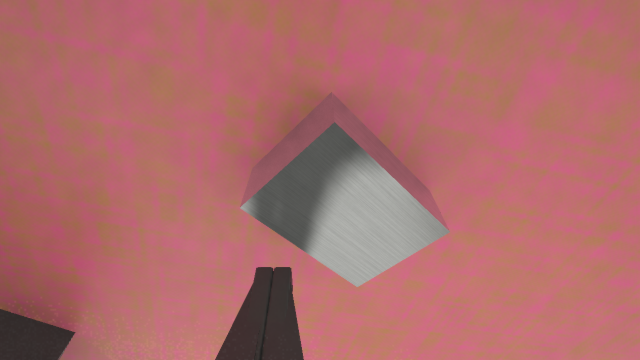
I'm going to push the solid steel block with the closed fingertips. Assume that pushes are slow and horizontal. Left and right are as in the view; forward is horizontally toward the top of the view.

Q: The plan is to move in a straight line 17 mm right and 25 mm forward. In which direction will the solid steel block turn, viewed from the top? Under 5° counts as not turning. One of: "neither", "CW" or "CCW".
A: neither
